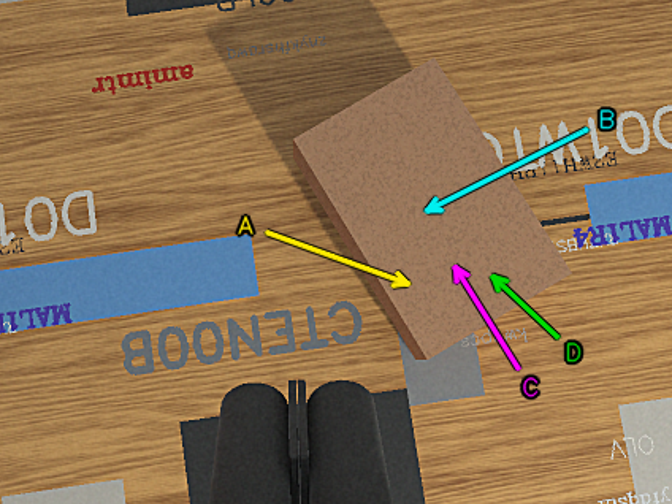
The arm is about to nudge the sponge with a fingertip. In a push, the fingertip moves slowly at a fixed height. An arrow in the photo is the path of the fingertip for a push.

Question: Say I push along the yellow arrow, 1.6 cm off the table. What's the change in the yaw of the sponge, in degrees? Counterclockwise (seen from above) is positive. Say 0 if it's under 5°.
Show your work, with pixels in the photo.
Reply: The push goes from (267, 232) to (407, 283).
In the photo, it goes mostly right.
The center of mass is at (424, 212).
The push's line passes below the center of mass.
Pushing right, below the center of mass, turns it counterclockwise.
Answer: 22
